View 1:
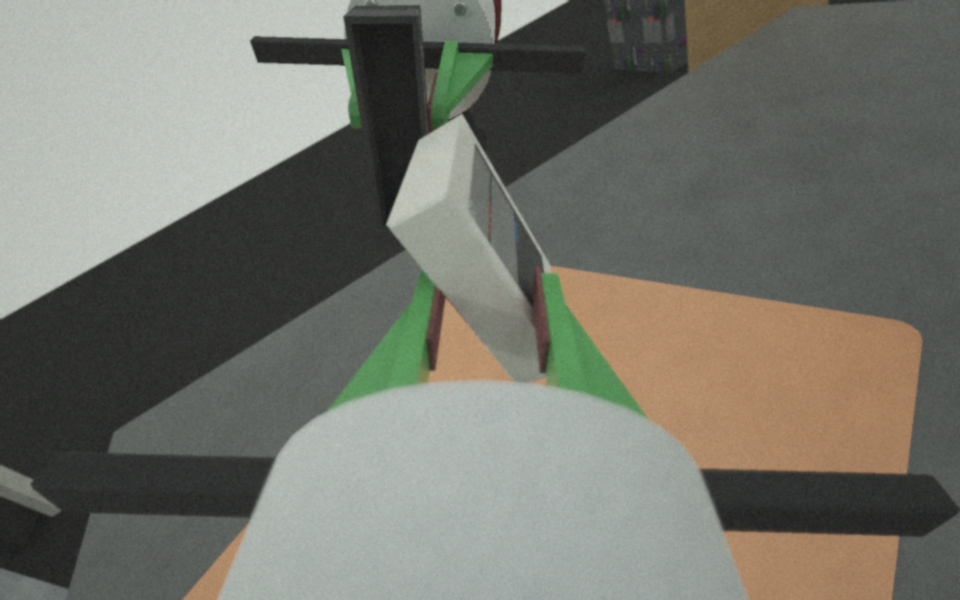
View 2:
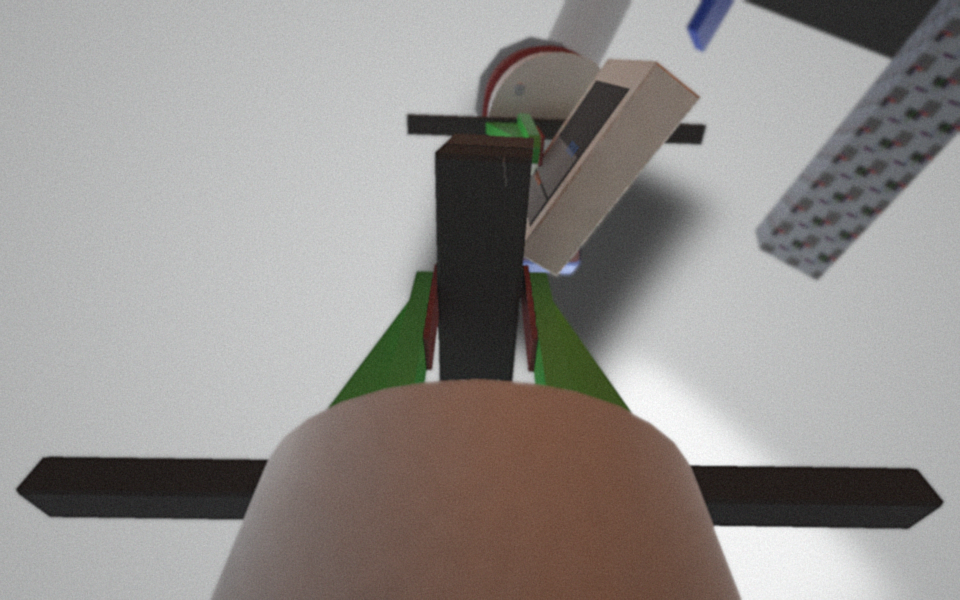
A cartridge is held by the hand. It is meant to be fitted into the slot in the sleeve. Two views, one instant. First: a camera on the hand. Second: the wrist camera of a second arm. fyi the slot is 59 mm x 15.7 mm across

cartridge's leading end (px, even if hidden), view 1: [490, 207]
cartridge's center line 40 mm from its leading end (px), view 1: [489, 283]
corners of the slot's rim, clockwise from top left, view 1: [350, 24], [412, 23], [428, 223], [383, 224]
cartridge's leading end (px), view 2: [601, 182]
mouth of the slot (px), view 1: [395, 138]
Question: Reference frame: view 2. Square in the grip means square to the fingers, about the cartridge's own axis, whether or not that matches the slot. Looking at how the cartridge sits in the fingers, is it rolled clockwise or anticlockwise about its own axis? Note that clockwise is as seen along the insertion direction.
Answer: anticlockwise
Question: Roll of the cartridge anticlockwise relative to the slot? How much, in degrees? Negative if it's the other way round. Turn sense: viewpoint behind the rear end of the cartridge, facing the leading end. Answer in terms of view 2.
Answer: 30
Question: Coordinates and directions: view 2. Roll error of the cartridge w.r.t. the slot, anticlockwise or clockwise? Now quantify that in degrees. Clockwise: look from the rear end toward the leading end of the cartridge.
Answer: anticlockwise, 30 degrees
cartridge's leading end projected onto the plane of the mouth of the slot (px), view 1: [487, 193]
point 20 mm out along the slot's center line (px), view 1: [390, 164]
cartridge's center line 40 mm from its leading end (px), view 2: [575, 152]
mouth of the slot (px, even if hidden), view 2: [488, 255]
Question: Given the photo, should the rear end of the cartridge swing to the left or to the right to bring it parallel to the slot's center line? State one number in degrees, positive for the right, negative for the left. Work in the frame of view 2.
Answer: 6
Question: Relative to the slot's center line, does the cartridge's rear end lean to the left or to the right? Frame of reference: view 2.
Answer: left
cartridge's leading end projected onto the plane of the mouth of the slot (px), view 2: [605, 192]
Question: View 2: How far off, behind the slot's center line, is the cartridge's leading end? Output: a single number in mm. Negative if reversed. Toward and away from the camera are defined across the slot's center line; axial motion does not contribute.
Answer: -16.1
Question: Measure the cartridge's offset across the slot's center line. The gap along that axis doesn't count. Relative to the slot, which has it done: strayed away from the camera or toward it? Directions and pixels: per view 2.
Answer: toward
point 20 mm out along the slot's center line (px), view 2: [495, 229]
